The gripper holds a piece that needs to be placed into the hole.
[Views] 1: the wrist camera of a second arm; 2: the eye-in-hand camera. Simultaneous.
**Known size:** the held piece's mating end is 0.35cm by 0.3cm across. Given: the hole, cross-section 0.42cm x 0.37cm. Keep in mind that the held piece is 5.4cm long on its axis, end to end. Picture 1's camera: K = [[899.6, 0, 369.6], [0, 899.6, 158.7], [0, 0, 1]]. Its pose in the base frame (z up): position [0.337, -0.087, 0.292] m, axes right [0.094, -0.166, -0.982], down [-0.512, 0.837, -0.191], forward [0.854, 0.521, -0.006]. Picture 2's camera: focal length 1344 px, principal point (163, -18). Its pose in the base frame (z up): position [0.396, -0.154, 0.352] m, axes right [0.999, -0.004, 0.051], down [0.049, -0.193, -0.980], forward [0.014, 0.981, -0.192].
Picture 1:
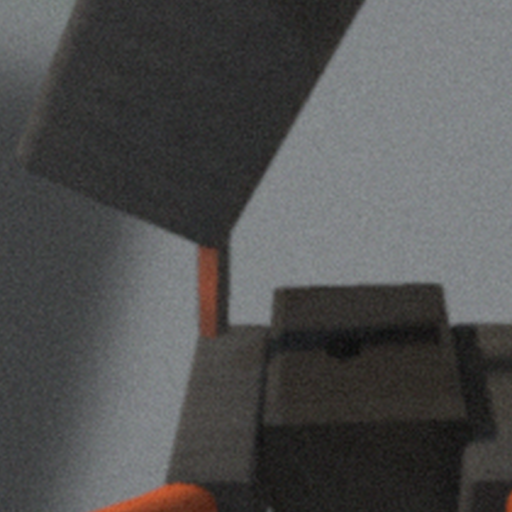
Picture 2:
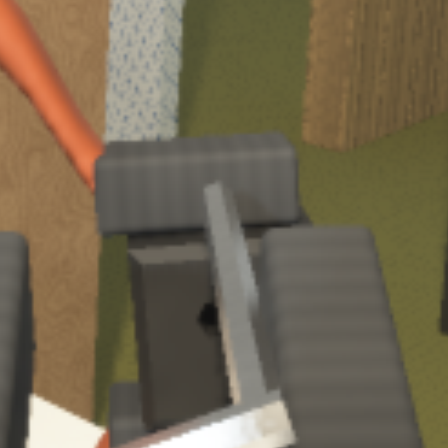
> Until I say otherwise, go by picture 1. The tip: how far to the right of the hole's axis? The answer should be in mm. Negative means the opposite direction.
-13.2

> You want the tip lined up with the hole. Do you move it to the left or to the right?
Right

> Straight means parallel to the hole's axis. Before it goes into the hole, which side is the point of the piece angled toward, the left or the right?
It's angled toward the left.

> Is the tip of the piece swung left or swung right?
It's swung left.

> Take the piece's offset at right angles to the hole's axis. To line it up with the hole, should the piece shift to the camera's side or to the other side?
the camera's side

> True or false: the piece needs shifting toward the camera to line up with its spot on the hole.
True

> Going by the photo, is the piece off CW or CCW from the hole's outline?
It's off 16° CCW.

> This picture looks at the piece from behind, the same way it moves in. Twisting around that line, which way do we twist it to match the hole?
Clockwise.
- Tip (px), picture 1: (212, 329)
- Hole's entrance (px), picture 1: (343, 347)
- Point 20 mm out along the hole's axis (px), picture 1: (341, 183)
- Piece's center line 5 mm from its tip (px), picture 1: (213, 290)
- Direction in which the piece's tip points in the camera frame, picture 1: [-0.10, 0.85, 0.51]
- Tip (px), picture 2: (216, 197)
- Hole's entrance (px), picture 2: (216, 319)
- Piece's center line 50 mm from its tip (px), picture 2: (259, 408)
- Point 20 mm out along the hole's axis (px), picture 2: (228, 381)
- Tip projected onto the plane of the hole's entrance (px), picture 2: (215, 193)
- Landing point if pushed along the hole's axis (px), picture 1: (214, 344)

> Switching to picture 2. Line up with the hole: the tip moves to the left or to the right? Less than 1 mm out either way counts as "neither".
neither

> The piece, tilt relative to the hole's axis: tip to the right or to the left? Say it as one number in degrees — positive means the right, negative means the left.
0
